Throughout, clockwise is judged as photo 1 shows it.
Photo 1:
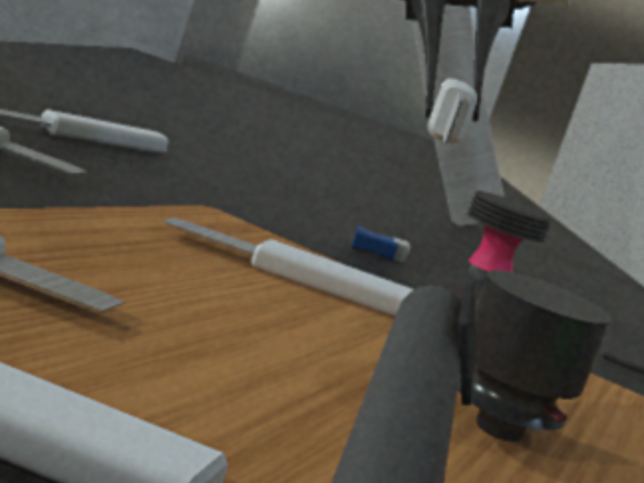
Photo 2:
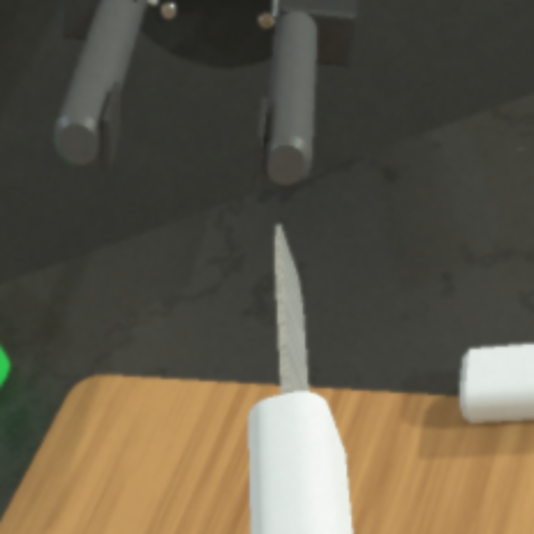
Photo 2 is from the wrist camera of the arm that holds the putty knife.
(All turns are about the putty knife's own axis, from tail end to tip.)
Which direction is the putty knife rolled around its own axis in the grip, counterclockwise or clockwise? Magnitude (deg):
Clockwise, 16°
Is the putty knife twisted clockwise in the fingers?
Yes
